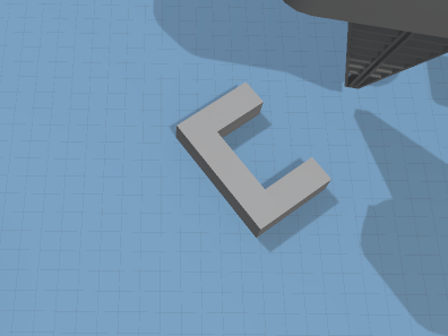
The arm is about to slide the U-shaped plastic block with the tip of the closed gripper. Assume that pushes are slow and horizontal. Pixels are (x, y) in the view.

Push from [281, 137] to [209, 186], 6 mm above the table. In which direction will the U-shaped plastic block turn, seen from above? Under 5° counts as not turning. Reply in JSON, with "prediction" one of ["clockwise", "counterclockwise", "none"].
{"prediction": "none"}
